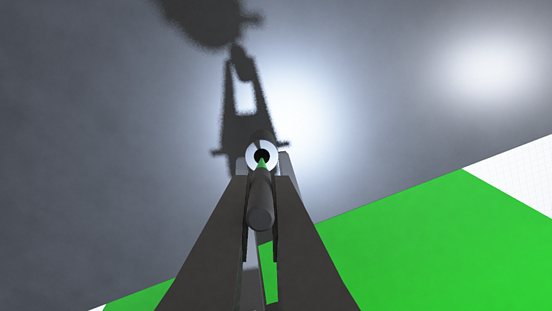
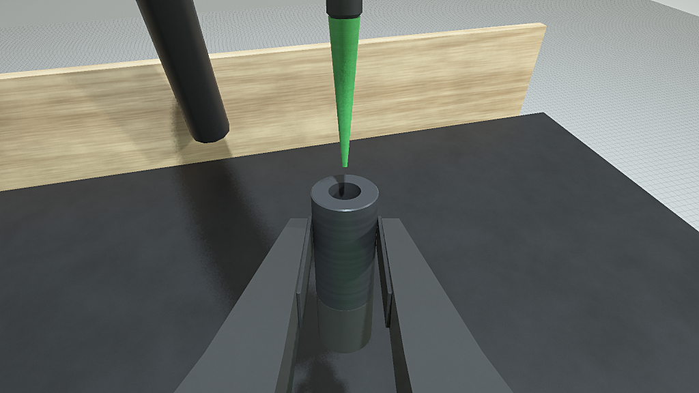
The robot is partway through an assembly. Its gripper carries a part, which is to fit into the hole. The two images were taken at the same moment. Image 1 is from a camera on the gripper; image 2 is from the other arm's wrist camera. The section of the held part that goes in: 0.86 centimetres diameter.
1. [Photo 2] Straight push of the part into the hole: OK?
Yes. It's lined up and straight, so guide it straight in.
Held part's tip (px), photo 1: [261, 159]
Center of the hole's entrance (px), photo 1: [261, 156]
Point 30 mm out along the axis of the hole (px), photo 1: [261, 165]
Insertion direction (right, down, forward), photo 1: [-0.03, -0.18, 0.98]
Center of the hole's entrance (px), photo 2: [344, 190]
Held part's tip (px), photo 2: [344, 166]
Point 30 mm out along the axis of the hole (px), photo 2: [344, 105]
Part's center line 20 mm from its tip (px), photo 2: [344, 106]
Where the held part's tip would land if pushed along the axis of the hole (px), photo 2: [344, 190]
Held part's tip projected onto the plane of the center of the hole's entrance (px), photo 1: [261, 156]
